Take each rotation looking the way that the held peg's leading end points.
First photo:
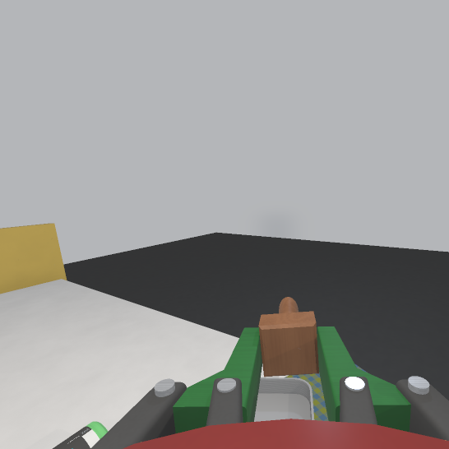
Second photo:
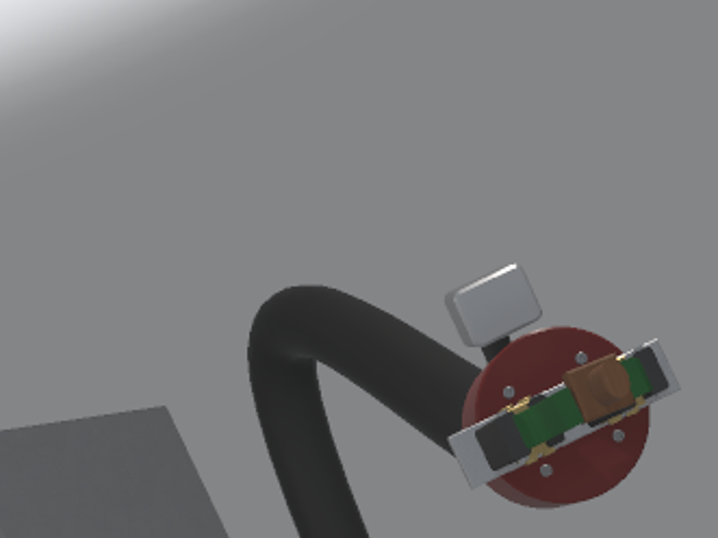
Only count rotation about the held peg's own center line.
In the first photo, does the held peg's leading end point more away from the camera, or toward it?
Away
